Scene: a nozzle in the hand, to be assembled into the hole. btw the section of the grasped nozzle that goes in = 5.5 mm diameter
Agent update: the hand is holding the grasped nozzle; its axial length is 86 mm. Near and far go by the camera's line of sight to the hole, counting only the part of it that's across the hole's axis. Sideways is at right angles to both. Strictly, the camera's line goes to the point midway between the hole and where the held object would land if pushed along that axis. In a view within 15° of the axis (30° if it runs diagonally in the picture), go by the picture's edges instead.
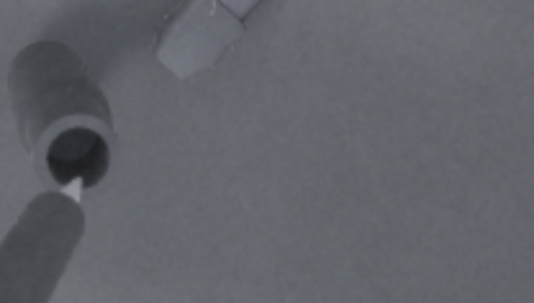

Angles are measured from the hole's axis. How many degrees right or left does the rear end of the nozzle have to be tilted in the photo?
16° right.
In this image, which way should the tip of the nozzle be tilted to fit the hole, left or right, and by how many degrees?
Left, 16 degrees
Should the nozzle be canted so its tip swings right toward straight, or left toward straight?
Left
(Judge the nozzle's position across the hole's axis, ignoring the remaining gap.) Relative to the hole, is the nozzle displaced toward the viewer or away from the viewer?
Away from the viewer
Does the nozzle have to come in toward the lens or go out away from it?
in
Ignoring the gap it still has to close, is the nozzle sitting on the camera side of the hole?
No
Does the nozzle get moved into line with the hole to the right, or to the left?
right
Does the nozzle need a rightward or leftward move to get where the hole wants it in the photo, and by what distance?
Rightward, 1.2 mm
